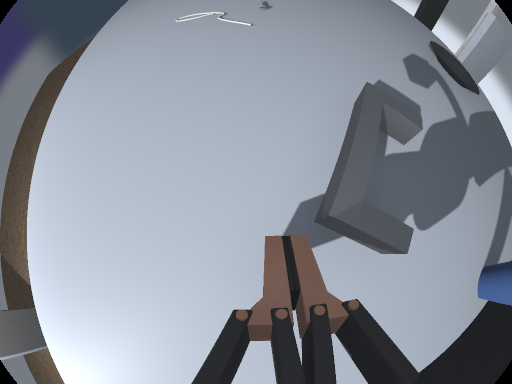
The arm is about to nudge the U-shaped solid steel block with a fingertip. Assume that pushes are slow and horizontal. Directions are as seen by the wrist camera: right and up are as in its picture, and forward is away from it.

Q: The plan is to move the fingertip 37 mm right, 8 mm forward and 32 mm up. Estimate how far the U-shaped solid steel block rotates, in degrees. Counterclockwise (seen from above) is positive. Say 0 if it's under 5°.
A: 0

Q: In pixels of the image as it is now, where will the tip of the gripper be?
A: [336, 195]

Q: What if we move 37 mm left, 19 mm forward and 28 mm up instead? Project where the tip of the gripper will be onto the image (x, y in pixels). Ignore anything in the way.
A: [229, 201]

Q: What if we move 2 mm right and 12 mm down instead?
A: [287, 265]
